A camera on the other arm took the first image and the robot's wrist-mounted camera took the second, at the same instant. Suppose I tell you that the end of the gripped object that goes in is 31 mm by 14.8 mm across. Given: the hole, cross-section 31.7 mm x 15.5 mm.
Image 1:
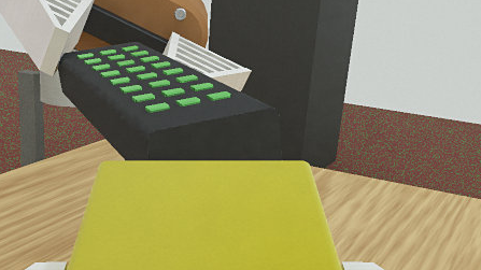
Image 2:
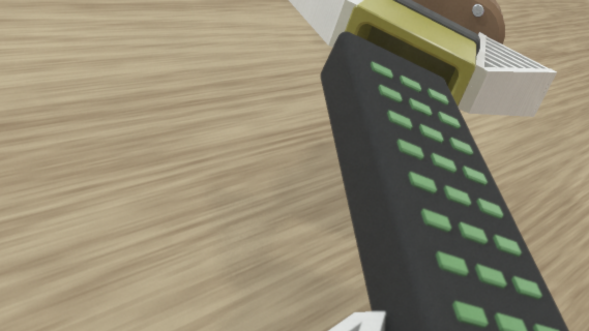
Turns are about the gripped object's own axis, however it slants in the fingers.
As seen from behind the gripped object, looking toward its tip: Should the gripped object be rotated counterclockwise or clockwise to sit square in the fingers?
Counterclockwise

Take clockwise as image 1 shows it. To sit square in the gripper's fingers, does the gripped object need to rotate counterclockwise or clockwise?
Clockwise

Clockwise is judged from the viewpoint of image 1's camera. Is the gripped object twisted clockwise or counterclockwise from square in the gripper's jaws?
Counterclockwise
